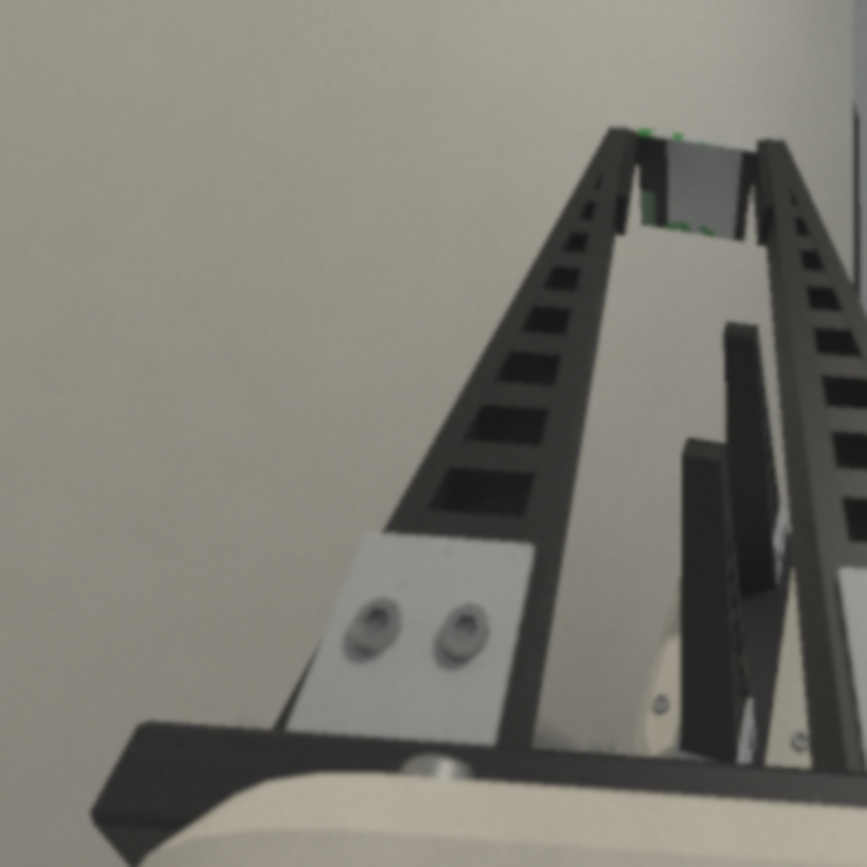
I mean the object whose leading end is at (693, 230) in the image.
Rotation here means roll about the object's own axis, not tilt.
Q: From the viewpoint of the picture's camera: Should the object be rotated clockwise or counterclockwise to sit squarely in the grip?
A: Counterclockwise
